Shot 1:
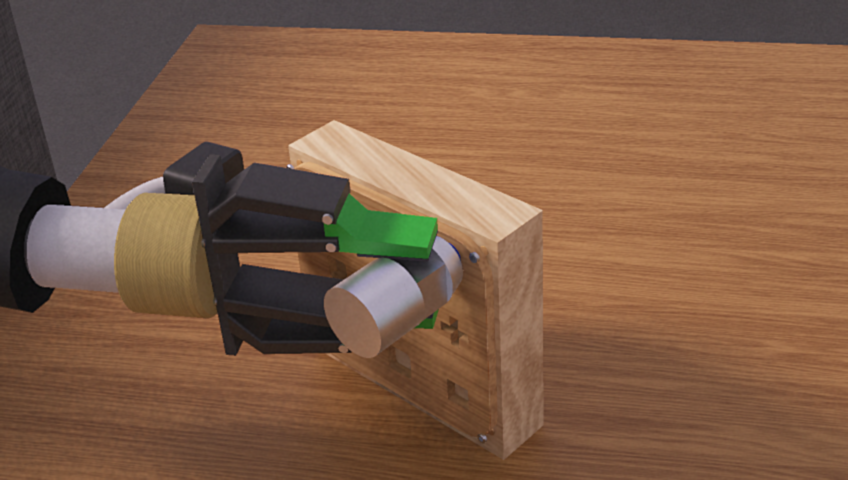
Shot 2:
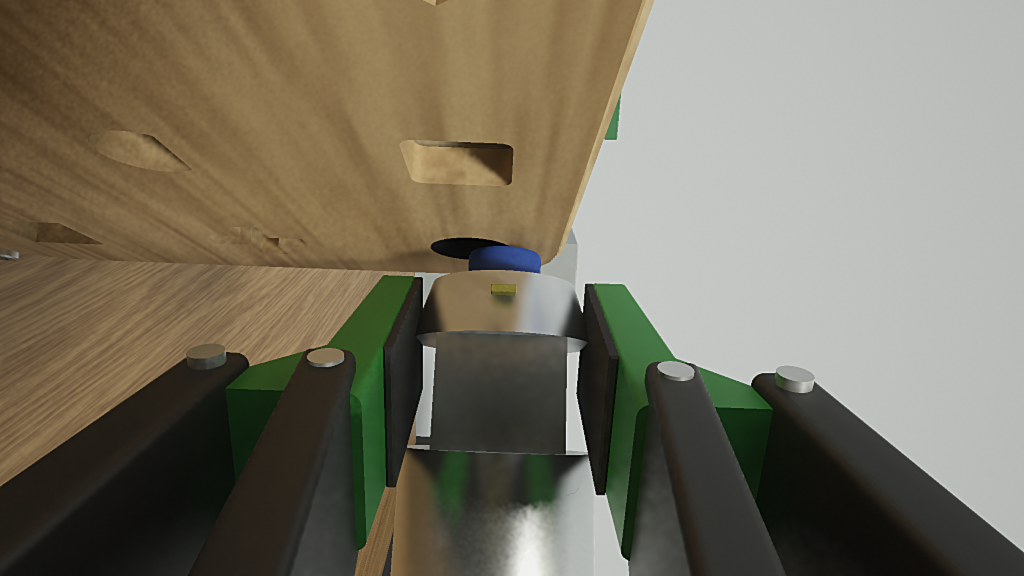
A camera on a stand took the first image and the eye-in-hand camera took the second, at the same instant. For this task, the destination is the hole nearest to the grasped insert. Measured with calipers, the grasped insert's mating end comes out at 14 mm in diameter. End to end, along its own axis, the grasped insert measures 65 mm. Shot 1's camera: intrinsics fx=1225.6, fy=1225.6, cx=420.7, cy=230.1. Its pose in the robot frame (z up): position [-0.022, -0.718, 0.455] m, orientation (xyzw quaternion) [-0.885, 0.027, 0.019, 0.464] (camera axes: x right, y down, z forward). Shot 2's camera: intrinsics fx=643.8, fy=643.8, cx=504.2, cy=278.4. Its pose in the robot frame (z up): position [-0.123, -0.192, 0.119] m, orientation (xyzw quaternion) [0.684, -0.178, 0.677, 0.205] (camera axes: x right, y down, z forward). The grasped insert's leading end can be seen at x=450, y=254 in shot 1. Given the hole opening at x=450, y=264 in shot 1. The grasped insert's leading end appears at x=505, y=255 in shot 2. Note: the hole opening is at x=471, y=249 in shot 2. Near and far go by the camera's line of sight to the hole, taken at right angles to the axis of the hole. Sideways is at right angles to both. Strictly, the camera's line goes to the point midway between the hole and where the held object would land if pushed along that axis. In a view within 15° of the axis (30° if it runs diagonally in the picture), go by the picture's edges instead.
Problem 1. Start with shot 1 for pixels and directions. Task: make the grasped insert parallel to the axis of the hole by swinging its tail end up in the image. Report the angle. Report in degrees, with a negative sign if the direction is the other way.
0
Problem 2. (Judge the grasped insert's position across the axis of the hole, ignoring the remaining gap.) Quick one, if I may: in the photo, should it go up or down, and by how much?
Down, 3.9 mm
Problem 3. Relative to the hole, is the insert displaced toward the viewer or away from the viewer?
Toward the viewer
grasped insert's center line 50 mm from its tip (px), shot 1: x=375, y=306
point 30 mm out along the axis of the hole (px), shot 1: x=406, y=295
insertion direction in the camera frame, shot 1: [0.68, -0.45, 0.58]
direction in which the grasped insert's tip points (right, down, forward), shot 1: [0.68, -0.45, 0.58]
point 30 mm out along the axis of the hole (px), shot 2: x=463, y=406
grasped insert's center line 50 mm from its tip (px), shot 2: x=494, y=527
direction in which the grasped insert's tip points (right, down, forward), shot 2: [0.04, -0.97, 0.23]
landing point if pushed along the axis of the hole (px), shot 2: x=505, y=251
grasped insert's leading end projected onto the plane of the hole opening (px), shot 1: x=451, y=253
